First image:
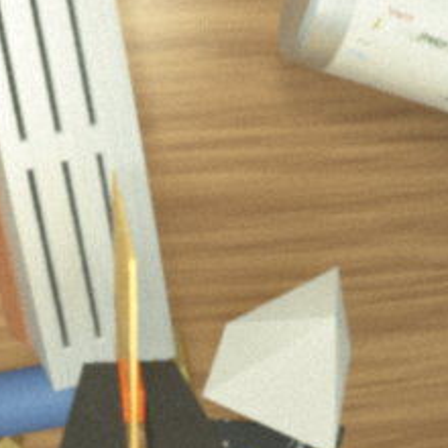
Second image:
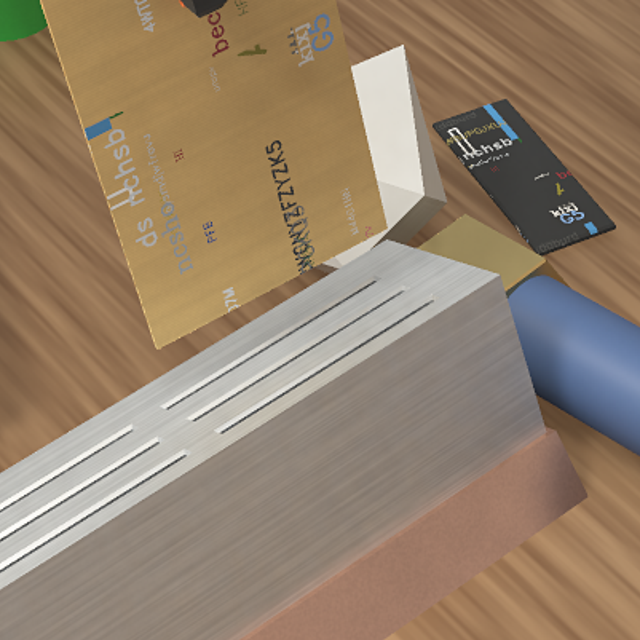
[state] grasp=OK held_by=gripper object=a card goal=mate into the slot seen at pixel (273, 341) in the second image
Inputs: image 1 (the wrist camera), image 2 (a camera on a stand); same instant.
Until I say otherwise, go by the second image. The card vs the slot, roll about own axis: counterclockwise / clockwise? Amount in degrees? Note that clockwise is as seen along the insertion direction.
Clockwise, 9 degrees
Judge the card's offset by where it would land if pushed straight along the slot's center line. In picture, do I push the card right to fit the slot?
No
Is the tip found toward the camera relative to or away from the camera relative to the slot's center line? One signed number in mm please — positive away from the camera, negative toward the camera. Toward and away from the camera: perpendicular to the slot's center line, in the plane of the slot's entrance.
-3
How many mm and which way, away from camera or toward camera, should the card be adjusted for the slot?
3 mm away from the camera.
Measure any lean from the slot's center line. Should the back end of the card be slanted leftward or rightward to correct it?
It should be slanted leftward.
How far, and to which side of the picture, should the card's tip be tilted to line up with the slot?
3° to the right
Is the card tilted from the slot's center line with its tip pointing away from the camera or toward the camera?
Away
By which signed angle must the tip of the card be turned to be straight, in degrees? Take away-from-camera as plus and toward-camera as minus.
-14°
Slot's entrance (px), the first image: (116, 245)
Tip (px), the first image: (115, 268)
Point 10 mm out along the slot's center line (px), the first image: (126, 255)
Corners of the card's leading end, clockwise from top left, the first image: (111, 175), (114, 175), (118, 354), (115, 354)
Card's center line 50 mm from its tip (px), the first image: (124, 337)
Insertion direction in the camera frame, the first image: [-0.23, -0.18, 0.96]
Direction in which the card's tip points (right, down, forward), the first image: [0.02, -0.17, 0.99]
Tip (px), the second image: (273, 287)
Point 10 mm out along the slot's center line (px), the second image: (258, 298)
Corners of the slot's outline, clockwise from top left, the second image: (167, 403), (370, 279), (375, 280), (171, 405)
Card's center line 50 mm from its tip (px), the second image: (215, 79)
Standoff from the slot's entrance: 12 mm
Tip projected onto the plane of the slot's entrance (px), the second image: (292, 341)
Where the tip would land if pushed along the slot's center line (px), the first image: (103, 255)
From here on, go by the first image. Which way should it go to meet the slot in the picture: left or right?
Right
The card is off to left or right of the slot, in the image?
Left
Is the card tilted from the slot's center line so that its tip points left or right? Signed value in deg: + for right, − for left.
14
